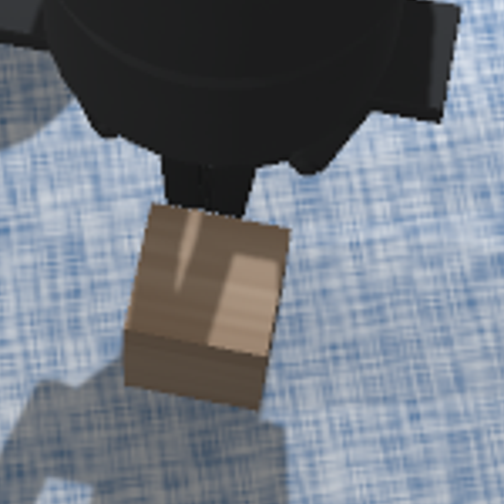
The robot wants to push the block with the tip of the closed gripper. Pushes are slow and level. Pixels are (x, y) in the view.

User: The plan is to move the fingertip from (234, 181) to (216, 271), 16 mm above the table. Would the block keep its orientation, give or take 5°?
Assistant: Yes
